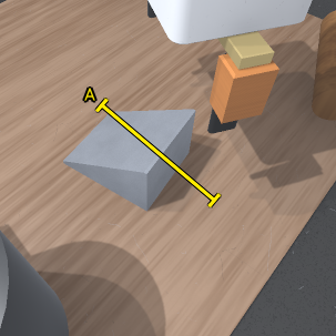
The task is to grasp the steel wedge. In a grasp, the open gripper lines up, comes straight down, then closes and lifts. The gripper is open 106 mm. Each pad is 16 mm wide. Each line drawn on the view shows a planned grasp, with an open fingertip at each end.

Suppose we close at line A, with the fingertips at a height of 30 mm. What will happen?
It slips out of the fingers as they lift.
